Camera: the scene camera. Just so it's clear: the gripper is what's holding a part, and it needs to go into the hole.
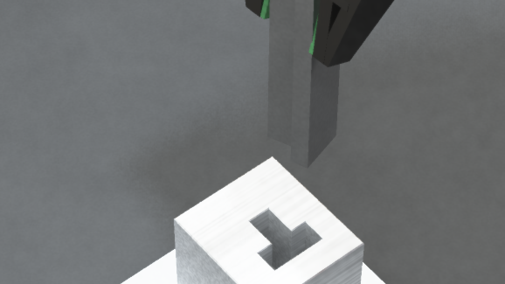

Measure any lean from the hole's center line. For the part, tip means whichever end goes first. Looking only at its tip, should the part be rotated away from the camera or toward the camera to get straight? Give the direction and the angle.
Away from the camera, 9.2°

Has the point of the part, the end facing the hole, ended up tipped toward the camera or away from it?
Toward the camera

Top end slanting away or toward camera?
away

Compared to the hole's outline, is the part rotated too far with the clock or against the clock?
against

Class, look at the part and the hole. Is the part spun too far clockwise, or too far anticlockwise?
anticlockwise

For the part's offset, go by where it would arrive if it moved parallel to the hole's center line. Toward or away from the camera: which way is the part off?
Away from the camera

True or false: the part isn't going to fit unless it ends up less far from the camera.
True

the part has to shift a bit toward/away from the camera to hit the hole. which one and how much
toward, 3.2 mm

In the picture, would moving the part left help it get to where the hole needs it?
Yes
